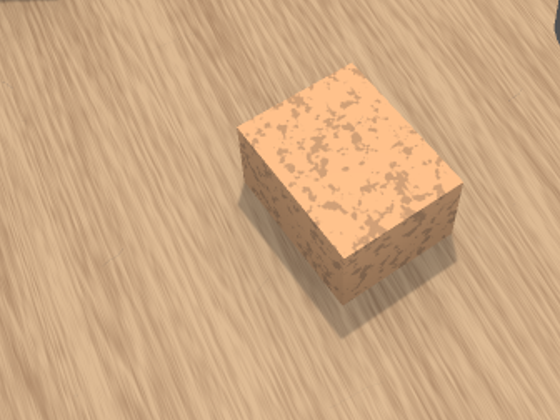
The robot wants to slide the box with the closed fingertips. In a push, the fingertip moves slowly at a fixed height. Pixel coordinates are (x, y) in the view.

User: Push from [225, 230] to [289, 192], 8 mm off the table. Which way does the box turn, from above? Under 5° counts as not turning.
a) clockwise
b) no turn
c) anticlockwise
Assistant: a
